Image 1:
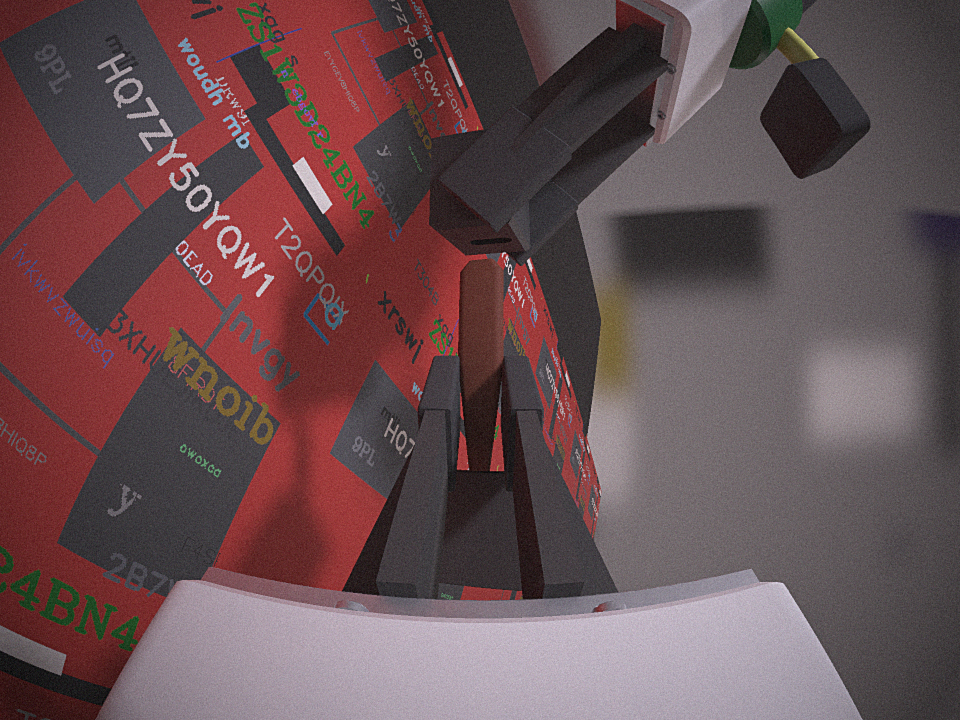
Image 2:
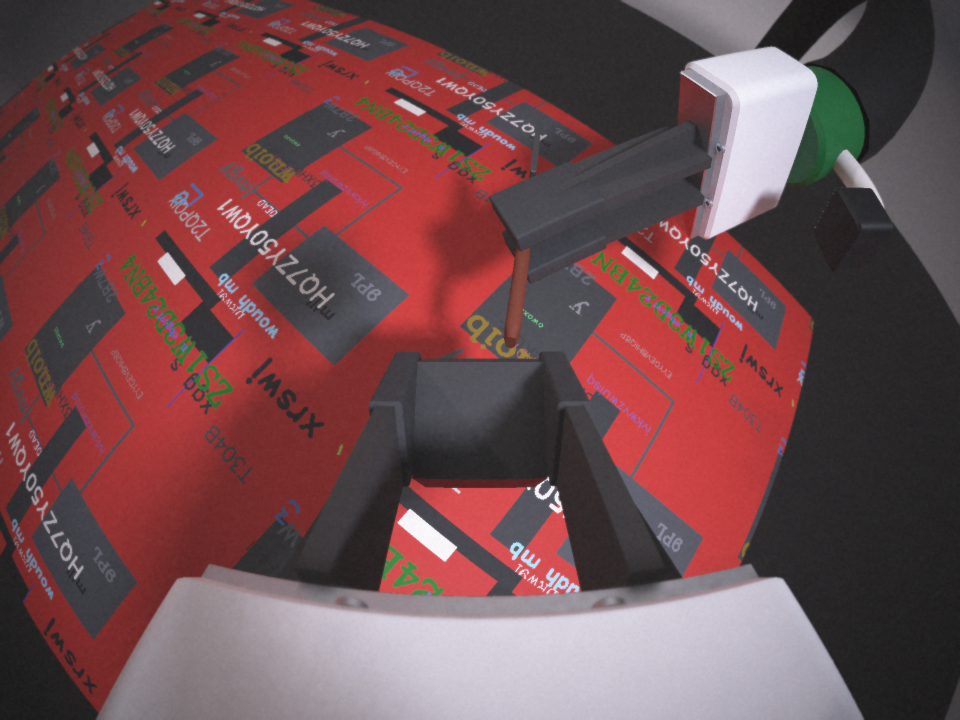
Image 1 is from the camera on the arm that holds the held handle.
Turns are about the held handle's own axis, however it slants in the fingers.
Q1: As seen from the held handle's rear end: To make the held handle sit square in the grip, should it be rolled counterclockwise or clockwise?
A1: Clockwise
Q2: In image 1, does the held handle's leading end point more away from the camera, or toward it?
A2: Away
